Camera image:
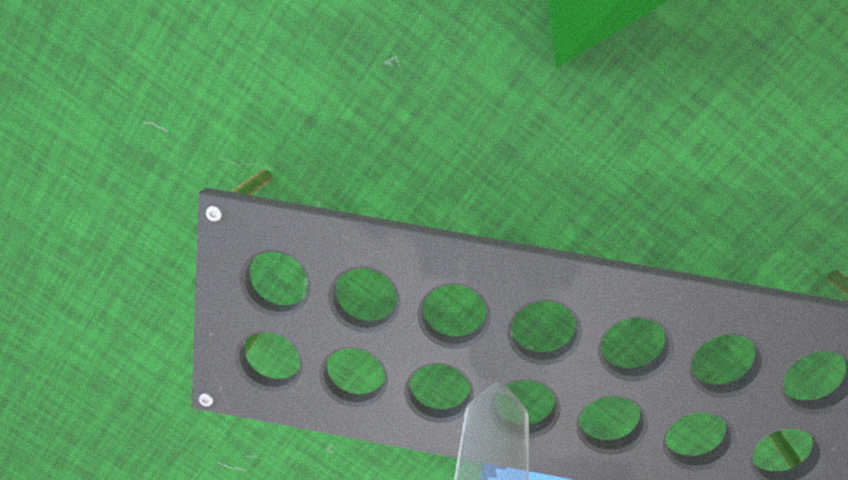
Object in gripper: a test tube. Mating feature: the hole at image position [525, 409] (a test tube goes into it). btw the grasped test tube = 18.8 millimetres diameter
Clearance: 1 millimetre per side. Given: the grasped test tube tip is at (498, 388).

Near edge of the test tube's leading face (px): (498, 381)
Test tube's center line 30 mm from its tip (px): (494, 448)
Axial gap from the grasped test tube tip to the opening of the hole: 0.50 cm
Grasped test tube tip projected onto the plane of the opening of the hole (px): (498, 379)
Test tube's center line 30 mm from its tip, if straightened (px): (501, 449)
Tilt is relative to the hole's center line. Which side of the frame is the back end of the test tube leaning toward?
Left
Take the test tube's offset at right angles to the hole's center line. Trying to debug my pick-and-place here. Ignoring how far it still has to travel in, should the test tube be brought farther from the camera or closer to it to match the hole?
Farther
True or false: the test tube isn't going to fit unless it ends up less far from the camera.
False
